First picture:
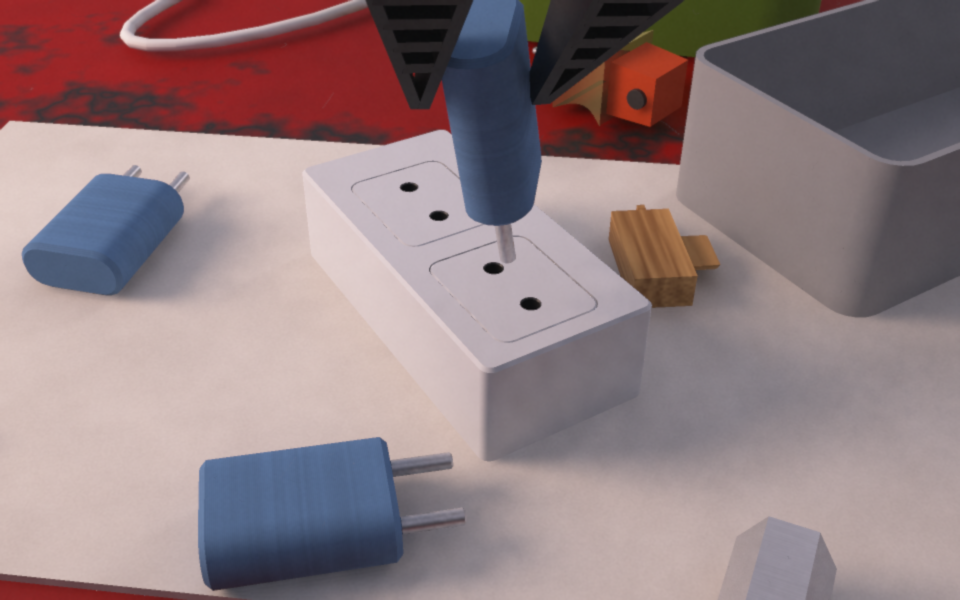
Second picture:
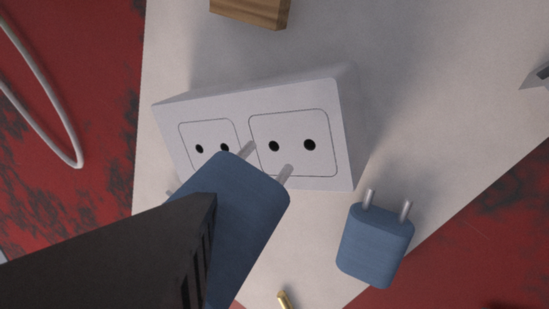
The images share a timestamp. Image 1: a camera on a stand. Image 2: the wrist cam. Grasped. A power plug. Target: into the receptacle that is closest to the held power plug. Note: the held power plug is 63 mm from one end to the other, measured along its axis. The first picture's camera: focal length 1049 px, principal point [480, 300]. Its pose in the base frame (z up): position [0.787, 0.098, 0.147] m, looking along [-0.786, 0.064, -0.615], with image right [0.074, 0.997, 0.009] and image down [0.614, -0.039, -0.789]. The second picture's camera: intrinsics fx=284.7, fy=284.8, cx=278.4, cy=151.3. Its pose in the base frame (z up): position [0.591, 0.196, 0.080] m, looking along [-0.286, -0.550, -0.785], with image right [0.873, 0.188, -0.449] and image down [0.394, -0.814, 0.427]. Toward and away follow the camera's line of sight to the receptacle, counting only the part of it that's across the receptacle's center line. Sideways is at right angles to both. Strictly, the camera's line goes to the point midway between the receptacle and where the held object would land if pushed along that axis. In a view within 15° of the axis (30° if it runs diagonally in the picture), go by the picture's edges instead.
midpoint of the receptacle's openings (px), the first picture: [511, 285]
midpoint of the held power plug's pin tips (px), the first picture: [512, 237]
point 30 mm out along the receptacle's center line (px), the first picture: [514, 193]
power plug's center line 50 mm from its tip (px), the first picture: [488, 74]
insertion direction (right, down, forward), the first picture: [-0.01, 0.79, 0.61]
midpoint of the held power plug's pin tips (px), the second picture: [271, 155]
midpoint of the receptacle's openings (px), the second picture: [291, 145]
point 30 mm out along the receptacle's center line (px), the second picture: [259, 177]
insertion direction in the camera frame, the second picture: [0.45, -0.43, 0.79]
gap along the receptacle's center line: 14.0 mm
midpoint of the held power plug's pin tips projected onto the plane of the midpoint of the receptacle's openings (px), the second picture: [284, 142]
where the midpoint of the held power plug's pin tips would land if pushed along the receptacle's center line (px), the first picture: [511, 278]
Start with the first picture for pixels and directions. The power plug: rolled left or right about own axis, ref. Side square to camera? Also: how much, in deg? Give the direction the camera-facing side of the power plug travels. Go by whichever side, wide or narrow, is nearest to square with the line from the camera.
left, 13°
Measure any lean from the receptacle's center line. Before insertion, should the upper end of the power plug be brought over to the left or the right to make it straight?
right
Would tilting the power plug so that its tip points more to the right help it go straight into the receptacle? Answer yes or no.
no
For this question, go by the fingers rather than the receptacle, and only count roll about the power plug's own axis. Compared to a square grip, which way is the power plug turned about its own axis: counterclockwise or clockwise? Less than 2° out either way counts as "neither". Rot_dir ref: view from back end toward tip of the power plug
clockwise
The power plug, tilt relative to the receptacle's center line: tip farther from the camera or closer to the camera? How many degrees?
farther, 4°
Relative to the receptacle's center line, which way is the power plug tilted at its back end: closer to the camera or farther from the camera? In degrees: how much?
closer, 4°
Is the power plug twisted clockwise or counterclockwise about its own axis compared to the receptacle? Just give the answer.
clockwise
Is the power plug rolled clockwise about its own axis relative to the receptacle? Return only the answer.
yes
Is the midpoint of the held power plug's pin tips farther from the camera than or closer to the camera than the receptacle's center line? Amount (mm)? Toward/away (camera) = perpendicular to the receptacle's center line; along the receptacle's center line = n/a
farther, 3.3 mm
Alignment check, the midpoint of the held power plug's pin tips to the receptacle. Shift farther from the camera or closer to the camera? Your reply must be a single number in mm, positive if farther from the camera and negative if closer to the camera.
-3.3
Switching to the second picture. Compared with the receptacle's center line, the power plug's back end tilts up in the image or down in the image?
down
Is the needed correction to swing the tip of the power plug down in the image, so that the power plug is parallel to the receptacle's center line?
yes
